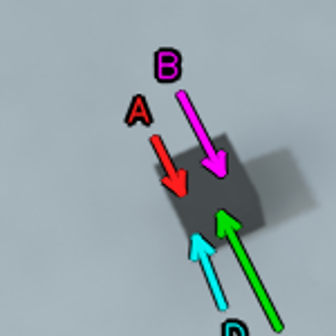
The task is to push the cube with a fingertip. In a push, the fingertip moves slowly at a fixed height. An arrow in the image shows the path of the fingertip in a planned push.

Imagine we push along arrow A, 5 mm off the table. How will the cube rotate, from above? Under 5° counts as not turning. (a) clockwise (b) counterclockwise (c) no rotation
b
